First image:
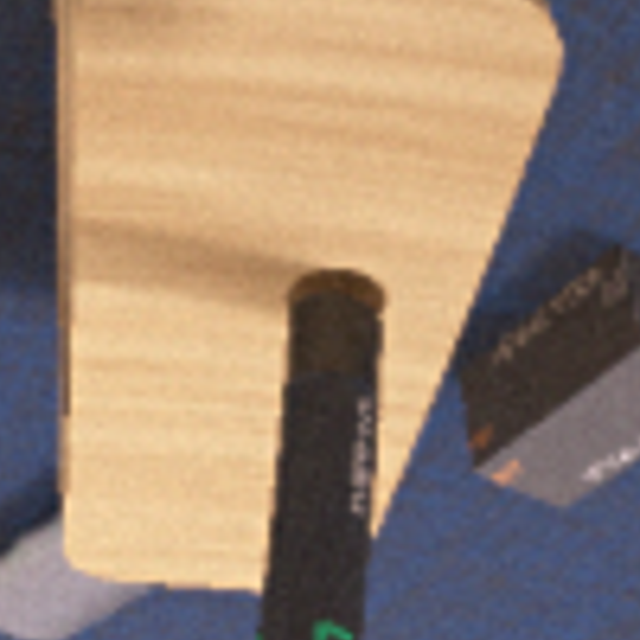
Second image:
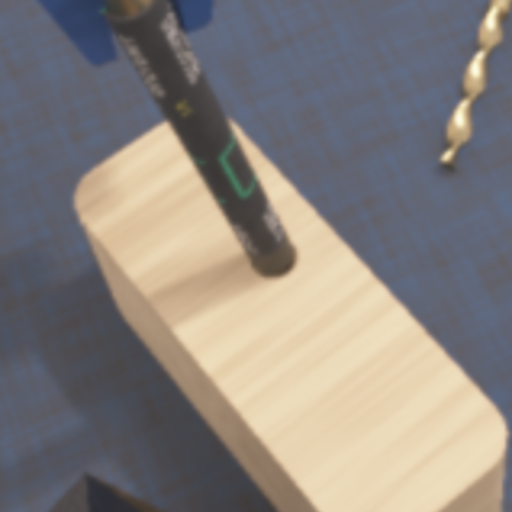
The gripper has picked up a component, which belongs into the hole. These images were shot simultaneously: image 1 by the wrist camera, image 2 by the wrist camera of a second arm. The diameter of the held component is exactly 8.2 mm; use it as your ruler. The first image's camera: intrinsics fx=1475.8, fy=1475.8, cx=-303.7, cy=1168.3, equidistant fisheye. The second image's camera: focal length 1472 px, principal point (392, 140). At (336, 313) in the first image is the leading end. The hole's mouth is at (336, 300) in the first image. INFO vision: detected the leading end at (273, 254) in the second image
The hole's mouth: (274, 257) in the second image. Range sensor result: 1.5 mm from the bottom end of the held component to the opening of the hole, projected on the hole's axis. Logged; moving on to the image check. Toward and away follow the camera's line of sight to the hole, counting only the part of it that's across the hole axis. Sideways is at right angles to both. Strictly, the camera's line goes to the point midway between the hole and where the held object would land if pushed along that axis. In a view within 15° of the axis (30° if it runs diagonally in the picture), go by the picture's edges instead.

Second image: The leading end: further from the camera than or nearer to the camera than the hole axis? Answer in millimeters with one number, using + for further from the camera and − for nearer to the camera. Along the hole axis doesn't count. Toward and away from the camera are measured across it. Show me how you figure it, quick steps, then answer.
The second image: leading end at (273, 254), hole at (274, 257)
The first image: leading end at (336, 313), hole at (336, 300)
Let g be the gap along the axis, d the offset away from the second image's camera, and s the offset to the right in the second image
s ≈ -0.1 mm
In the second image it looks 0.5 mm out along the axis: 0.48 g + 0.87 d = 0.5
In the first image it looks 1.2 mm out along the axis: 0.78 g - 0.48 d + 0.41 s = 1.2
Solving: g = 1.5 mm, d = -0.2 mm
=> -0.2
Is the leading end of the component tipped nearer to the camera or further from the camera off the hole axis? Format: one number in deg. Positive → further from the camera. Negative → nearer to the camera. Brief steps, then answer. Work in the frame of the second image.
Leading end at (273, 254)
50 mm back along its center line: (203, 130)
If it were straight, that would be at (239, 99)
The difference has a component of 21.1 px nearer to the camera
At about 5.38 px/mm, that's 21.1 / 5.38 = 3.9 mm
Its tail end leans asin(3.9 / 50) = 4° that way, so its leading end points further from the camera
=> +4
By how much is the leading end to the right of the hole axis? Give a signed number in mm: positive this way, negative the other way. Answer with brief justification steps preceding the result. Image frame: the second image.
Leading end at (273, 254), hole at (274, 257)
Gap along the axis ≈ 1.5 mm
Pushed straight in, it lands at (273, 258)
Its miss has a component of 0.4 px to the left
Scale that way ≈ 5.49 px/mm
Offset = 0.4 / 5.49 = 0.1 mm
=> -0.1
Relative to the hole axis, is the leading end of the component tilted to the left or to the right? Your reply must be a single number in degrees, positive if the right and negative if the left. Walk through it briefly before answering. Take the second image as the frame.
Leading end at (273, 254)
50 mm back along its center line: (203, 130)
If it were straight, that would be at (239, 99)
The difference has a component of 40.9 px to the left
At about 6.59 px/mm, that's 40.9 / 6.59 = 6.2 mm
Its tail end leans asin(6.2 / 50) = 7° that way, so its leading end points to the right
=> +7
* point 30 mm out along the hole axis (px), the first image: (369, 603)
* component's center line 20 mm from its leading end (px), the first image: (322, 505)
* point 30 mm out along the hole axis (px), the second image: (255, 171)
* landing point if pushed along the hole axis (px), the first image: (334, 301)
